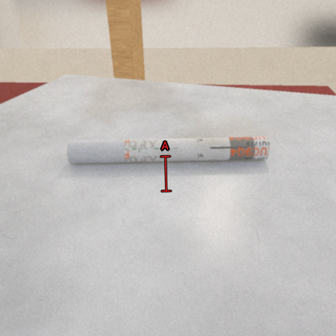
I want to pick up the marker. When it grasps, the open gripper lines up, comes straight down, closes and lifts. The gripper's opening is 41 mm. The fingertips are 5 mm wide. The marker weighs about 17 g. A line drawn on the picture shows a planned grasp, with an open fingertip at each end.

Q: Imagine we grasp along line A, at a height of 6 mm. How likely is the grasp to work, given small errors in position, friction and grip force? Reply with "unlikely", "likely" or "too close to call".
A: unlikely
